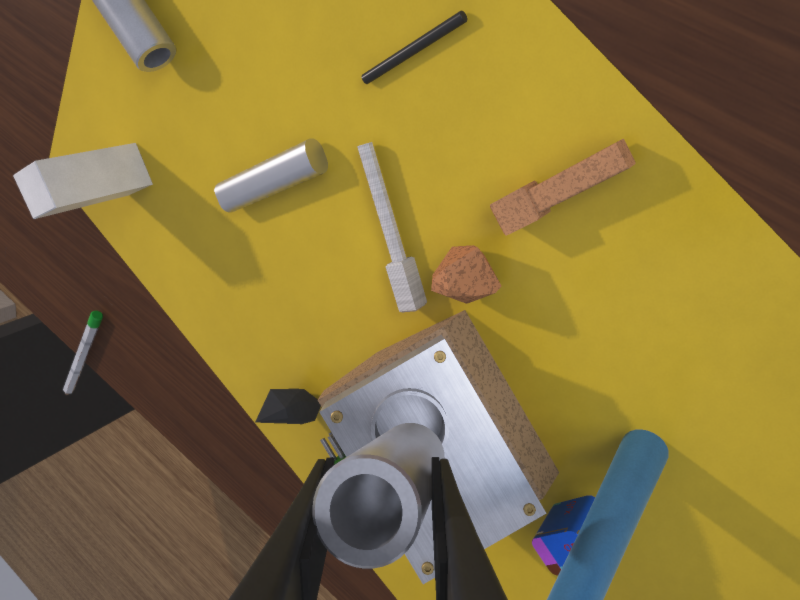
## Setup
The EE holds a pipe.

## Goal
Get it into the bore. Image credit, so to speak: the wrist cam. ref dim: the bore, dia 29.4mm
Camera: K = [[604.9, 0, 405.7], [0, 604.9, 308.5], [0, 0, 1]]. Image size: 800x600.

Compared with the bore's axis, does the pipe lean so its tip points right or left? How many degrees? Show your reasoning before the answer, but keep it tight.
Tip at (410, 457)
50 mm back along its center line: (388, 484)
If it were straight, that would be at (414, 513)
The difference has a component of 25.6 px left
At about 3.78 px/mm, that's 25.6 / 3.78 = 6.8 mm
Its tail end leans asin(6.8 / 50) = 8° that way, so its tip points right
Final answer: Right, 8°
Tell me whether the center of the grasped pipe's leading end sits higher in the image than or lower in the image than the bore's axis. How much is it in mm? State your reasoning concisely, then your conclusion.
Tip at (410, 457), bore at (410, 429)
Gap along the axis ≈ 43.0 mm
Pushed straight in, it lands at (408, 426)
Its miss has a component of 3.0 px up in the image
Scale that way ≈ 2.37 px/mm
Offset = 3.0 / 2.37 = 1.3 mm
Final answer: Higher, 1.3 mm
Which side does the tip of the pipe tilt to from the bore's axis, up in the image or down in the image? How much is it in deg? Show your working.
Tip at (410, 457)
50 mm back along its center line: (388, 484)
If it were straight, that would be at (414, 513)
The difference has a component of 28.4 px up in the image
At about 3.71 px/mm, that's 28.4 / 3.71 = 7.7 mm
Its tail end leans asin(7.7 / 50) = 9° that way, so its tip points down in the image
Final answer: Down, 9°
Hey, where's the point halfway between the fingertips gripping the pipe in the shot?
(383, 480)
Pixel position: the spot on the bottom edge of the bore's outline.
(410, 464)
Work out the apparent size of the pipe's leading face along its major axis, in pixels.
70 px
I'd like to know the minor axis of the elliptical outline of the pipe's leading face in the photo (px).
67 px
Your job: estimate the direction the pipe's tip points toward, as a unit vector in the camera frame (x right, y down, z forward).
[0.12, 0.10, 0.99]
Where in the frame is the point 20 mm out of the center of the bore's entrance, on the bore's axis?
(410, 443)
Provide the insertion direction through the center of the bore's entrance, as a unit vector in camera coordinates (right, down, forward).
[-0.01, -0.05, 1.00]
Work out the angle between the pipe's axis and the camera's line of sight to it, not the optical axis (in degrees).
10°
